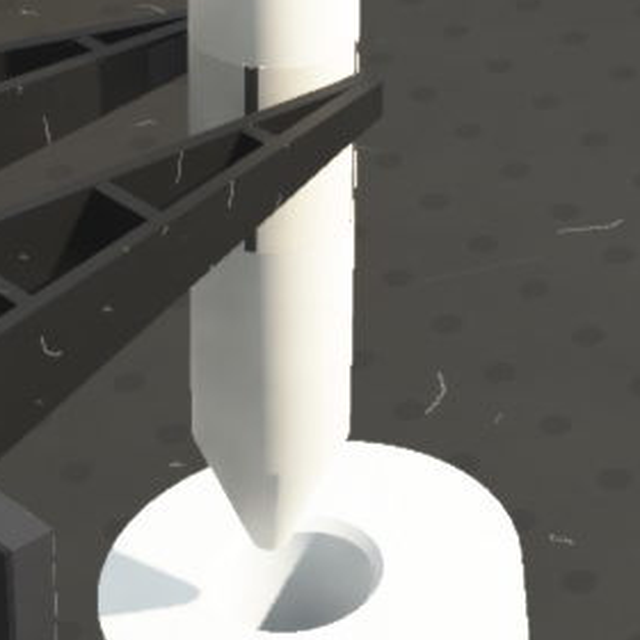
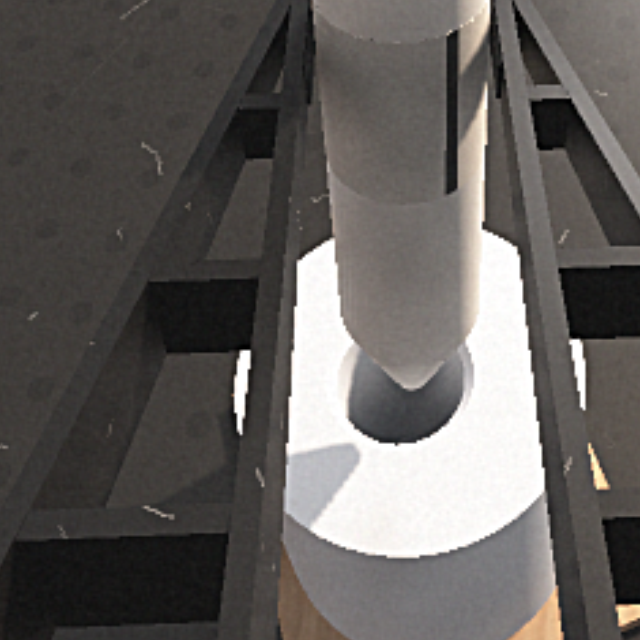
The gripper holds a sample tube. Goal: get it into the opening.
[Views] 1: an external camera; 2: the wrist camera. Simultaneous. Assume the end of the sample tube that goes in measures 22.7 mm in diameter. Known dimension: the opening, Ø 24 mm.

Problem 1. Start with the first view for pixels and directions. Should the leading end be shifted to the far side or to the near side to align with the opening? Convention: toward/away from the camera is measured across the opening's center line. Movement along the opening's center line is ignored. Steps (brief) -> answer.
The first view: leading end at (269,538), opening at (294,572)
The second view: leading end at (411,374), opening at (399,375)
Let g be the gap along the axis, d the offset away from the first view's camera, and s the offset to the right in the first view
s ≈ -3.0 mm
In the first view it looks 5.5 mm out along the axis: 0.77 g + 0.64 d = 5.5
In the second view it looks 2.1 mm across the axis (right is positive): -0.68 d + 0.73 s = 2.1
Solving: g = 12.4 mm, d = -6.3 mm
So: Far side
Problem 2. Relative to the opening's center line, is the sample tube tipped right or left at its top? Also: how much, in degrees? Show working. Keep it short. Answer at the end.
Leading end at (269,538)
50 mm back along its center line: (271,252)
If it were straight, that would be at (229,258)
The difference has a component of 42.8 px right
At about 7.19 px/mm, that's 42.8 / 7.19 = 6.0 mm
Its top leans asin(6.0 / 50) = 7° that way, so its leading end points left
So: 7° right
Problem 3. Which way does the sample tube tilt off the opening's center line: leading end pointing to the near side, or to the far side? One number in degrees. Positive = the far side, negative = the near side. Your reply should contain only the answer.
-1
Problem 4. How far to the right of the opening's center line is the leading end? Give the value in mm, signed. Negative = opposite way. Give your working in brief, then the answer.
Leading end at (269,538), opening at (294,572)
Gap along the axis ≈ 12.2 mm
Pushed straight in, it lands at (278,602)
Its miss has a component of 19.9 px left
Scale that way ≈ 6.64 px/mm
Offset = 19.9 / 6.64 = 3.0 mm
So: -3.0
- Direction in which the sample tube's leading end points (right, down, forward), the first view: [-0.03, 0.87, 0.49]
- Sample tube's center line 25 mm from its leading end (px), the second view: (409,283)
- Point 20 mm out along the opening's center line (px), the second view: (389,319)
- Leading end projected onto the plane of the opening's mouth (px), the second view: (417,407)
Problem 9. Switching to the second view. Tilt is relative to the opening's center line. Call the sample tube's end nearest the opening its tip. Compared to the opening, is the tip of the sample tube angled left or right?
Left.
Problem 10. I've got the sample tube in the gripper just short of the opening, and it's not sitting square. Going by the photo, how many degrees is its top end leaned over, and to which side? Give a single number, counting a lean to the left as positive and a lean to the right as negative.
-5°
